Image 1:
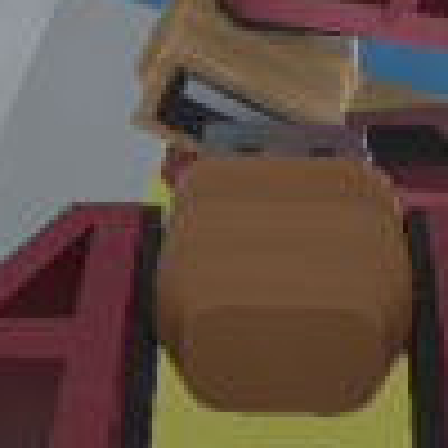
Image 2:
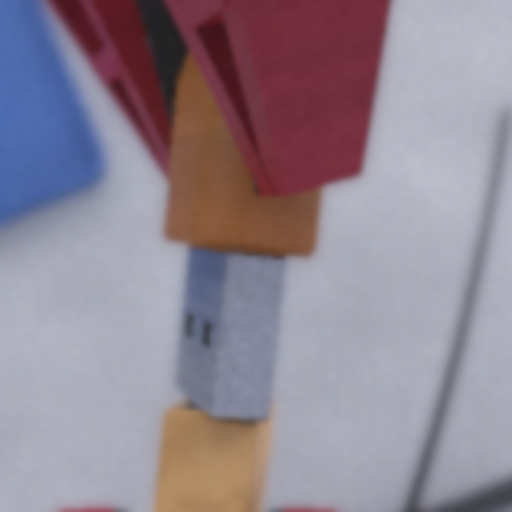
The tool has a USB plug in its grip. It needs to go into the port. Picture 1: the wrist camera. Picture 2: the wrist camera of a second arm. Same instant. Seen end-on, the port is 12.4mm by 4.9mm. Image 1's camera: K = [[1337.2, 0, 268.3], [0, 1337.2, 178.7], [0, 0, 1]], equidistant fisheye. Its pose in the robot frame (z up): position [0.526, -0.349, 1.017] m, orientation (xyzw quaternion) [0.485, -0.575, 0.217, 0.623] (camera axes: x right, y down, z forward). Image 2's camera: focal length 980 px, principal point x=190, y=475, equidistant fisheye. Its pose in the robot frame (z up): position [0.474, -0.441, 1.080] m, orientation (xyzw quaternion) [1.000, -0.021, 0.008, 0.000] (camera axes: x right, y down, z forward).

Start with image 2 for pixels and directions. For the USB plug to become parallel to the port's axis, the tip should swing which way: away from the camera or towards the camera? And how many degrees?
2 deg towards
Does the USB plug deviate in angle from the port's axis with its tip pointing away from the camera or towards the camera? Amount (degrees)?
2 deg away
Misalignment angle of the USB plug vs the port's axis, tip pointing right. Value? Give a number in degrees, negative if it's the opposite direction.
0
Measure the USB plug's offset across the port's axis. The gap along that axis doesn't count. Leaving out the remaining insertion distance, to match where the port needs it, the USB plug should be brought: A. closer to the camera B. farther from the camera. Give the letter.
B
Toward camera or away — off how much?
4.0 mm toward the camera.
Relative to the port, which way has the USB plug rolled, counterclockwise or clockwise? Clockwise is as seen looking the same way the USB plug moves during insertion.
Counterclockwise
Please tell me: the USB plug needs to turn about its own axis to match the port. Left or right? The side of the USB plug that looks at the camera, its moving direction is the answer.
Left
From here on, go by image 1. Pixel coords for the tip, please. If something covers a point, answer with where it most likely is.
x=284, y=151
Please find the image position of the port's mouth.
x=237, y=127
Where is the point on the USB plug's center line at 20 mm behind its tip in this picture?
x=283, y=271
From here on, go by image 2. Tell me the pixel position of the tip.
x=218, y=404
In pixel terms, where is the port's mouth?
x=224, y=402
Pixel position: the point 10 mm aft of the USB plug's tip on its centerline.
x=232, y=275
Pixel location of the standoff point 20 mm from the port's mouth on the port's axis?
x=252, y=157
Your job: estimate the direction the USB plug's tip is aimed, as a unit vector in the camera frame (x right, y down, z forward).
[-0.10, 0.96, 0.24]
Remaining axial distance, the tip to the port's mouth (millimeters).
0.3 mm
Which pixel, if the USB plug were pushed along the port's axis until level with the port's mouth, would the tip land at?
x=217, y=409
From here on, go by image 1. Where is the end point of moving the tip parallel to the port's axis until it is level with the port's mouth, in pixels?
x=284, y=149
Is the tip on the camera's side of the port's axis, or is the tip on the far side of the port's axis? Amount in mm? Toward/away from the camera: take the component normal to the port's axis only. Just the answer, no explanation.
1.3 mm to the far side
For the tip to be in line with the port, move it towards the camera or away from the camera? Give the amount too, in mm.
1.3 mm towards
